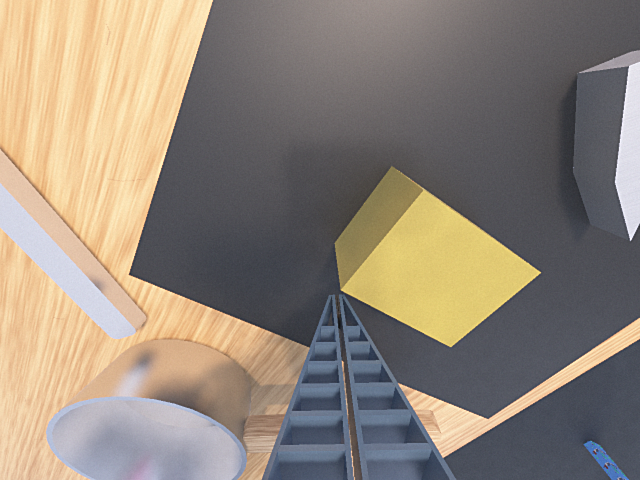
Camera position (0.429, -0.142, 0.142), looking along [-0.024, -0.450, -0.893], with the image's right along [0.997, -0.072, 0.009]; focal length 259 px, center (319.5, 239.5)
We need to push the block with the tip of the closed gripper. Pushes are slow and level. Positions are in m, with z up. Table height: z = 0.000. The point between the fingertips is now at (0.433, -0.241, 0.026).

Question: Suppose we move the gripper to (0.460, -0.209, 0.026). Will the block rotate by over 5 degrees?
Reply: Yes

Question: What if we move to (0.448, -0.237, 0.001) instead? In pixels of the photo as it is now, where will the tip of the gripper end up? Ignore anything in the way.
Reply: (356, 270)

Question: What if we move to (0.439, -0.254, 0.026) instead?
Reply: (347, 318)

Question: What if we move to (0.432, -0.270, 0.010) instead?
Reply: (335, 319)

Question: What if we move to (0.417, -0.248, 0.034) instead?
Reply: (310, 323)

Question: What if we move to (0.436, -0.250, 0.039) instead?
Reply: (344, 330)
